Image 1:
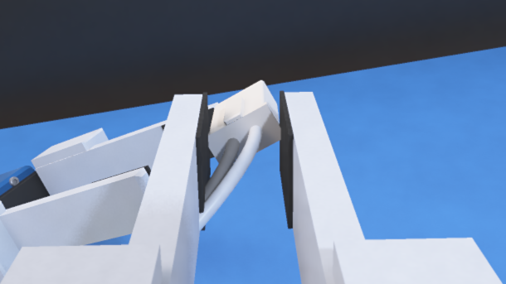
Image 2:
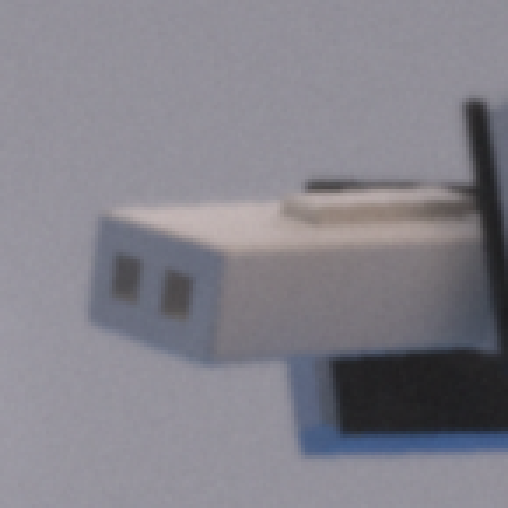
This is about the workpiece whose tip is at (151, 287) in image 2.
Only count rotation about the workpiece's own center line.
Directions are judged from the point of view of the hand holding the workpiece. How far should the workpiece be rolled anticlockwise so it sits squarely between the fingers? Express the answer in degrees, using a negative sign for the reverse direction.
-28.8

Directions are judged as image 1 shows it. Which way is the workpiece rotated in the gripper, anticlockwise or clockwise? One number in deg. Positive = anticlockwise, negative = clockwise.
28.8

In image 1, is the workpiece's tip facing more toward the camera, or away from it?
away

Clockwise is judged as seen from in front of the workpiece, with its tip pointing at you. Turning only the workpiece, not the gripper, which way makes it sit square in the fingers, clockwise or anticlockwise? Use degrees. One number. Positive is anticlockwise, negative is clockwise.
28.8
